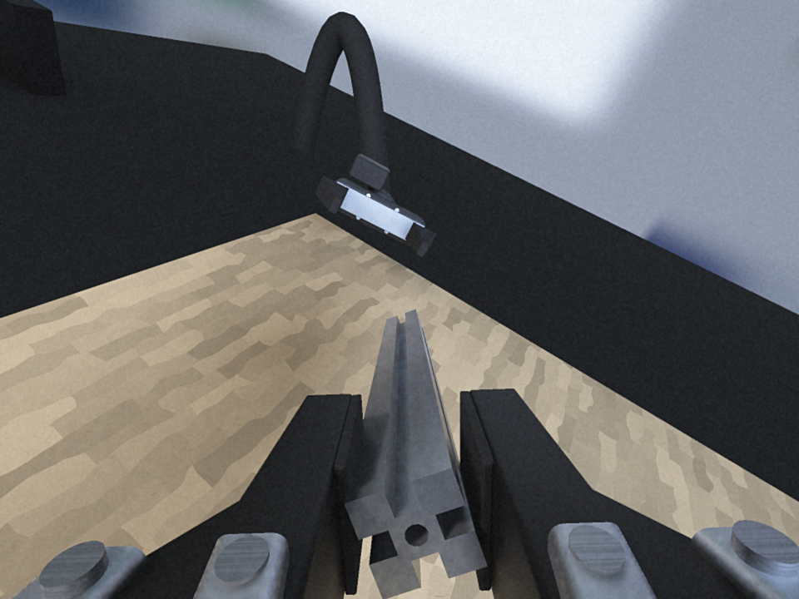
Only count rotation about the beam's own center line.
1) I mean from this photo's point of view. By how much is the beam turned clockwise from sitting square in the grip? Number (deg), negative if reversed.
-18
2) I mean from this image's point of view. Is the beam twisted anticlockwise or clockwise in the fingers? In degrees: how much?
anticlockwise, 18°
